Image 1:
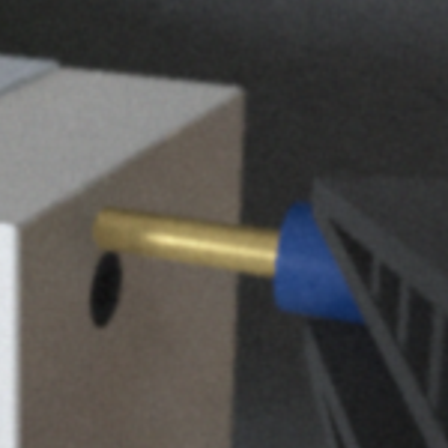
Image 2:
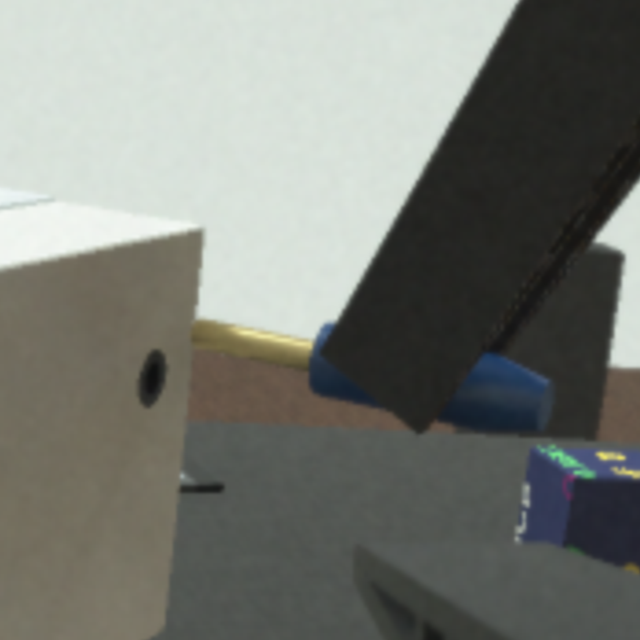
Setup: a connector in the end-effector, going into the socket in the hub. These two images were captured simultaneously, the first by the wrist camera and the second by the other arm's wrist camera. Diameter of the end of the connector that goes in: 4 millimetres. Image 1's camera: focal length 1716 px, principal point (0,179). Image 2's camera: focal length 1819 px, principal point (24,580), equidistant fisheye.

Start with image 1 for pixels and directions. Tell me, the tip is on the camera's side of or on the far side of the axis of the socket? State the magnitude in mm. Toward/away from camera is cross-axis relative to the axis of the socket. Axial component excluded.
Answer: 7.6 mm to the camera's side

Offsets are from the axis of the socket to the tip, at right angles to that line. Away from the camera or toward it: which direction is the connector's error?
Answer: Toward the camera.

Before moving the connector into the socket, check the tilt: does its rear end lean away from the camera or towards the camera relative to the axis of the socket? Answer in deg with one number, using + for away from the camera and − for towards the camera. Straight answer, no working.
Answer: 0
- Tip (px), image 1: (98,226)
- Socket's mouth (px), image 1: (105,288)
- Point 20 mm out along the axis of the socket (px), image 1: (311,324)
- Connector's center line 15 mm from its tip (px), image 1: (258,250)
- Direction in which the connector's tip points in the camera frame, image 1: [-0.89, -0.13, 0.44]
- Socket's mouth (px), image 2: (152,378)
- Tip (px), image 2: (194,332)
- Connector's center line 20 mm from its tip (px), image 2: (338,361)
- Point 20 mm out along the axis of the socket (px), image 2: (297,410)
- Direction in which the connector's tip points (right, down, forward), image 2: [-0.85, -0.24, 0.47]
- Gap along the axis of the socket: 1.5 mm
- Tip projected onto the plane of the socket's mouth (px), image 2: (184,330)
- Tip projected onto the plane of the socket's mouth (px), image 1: (84,224)
